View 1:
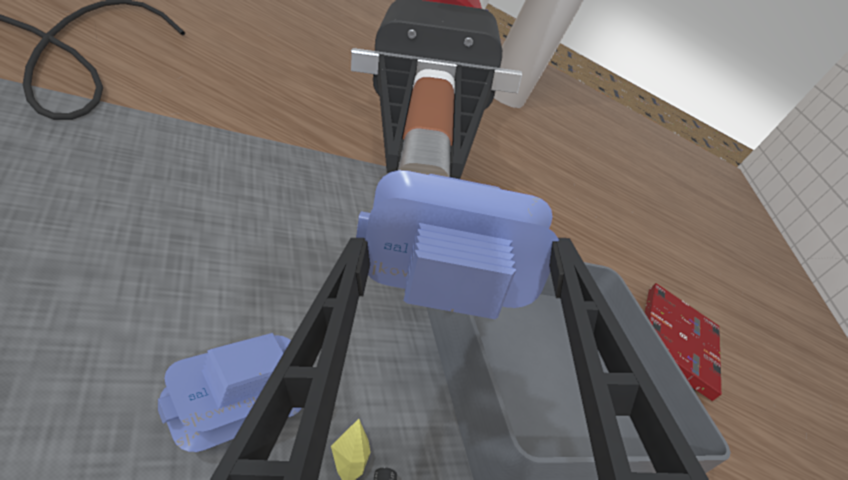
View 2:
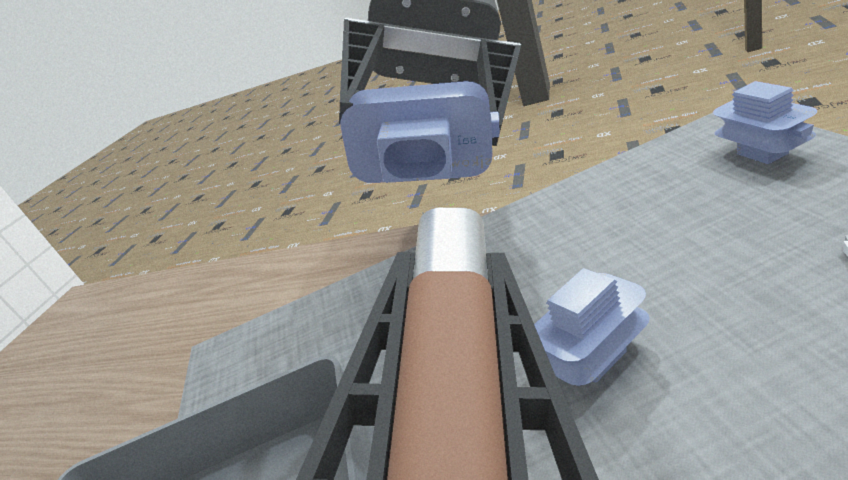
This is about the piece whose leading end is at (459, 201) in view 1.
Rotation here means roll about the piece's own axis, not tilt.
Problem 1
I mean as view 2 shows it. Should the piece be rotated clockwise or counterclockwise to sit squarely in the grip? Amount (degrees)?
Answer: clockwise, 13°
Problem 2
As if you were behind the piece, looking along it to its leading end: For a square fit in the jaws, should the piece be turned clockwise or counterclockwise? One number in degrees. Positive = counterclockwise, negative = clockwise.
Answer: 13
